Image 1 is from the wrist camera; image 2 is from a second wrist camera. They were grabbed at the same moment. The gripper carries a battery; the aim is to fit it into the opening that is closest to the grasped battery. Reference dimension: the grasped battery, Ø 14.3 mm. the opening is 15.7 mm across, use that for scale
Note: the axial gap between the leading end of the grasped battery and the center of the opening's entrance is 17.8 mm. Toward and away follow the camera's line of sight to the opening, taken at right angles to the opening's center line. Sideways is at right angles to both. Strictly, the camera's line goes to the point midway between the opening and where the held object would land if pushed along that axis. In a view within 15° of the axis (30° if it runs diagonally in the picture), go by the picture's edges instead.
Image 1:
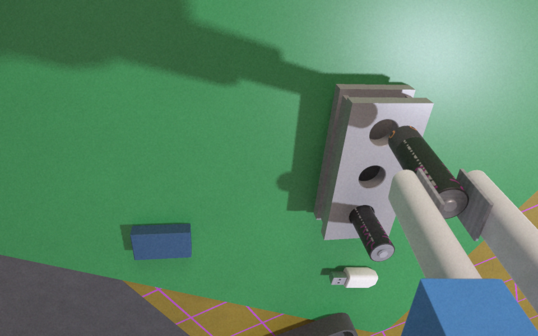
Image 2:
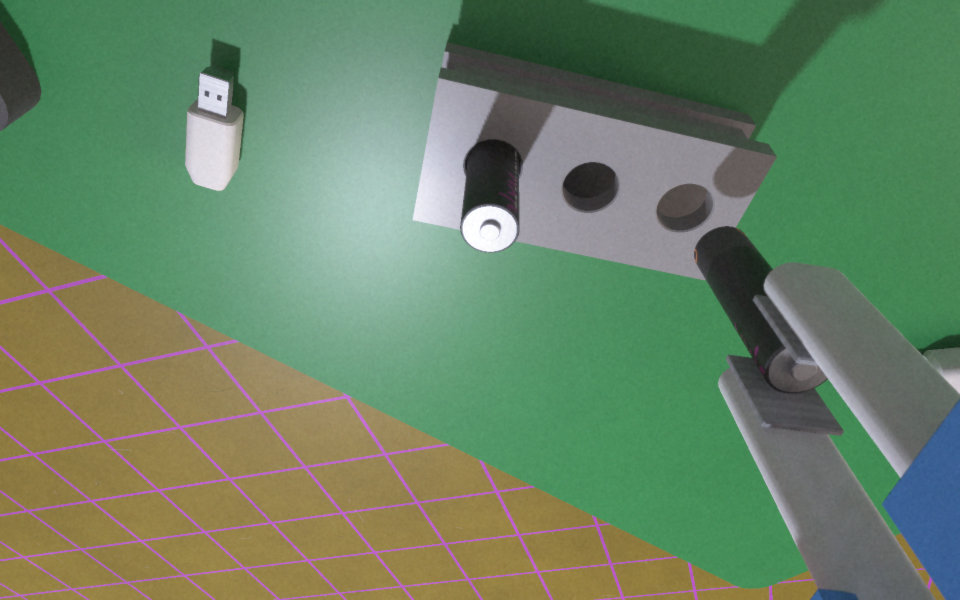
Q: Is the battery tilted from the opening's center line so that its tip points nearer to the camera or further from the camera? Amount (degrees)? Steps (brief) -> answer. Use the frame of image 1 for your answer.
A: If it were straight, the battery would be seen about 41° from end-on
It's seen about 34° from end-on
Its rear end leans 41 - 34 = 7° nearer to the camera, so its tip points further from the camera
So: further, 7 degrees
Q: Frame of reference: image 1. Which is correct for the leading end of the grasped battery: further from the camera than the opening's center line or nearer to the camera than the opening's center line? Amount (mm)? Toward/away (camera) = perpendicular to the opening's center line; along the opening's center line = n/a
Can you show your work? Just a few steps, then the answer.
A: Image 1: tip at (403, 138), opening at (384, 133)
Image 2: tip at (720, 249), opening at (684, 208)
Let g be the gap along the axis, d the offset away from image 1's camera, and s the offset to the right in image 1
s ≈ 4.8 mm
In image 1 it looks 7.7 mm out along the axis: 0.62 g + 0.79 d - 0.02 s = 7.7
In image 2 it looks 4.7 mm across the axis (right is positive): -0.99 d + 0.14 s = 4.7
Solving: g = 17.8 mm, d = -4.1 mm
So: nearer, 4.1 mm
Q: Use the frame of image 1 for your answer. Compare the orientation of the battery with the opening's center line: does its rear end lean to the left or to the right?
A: left
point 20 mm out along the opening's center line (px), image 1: (401, 152)
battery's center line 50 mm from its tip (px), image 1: (448, 204)
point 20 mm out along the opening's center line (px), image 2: (700, 249)
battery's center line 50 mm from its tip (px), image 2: (801, 367)
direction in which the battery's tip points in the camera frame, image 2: [0.00, -0.54, 0.84]
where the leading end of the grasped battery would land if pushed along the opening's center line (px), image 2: (705, 213)
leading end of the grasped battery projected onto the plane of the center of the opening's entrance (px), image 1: (387, 122)
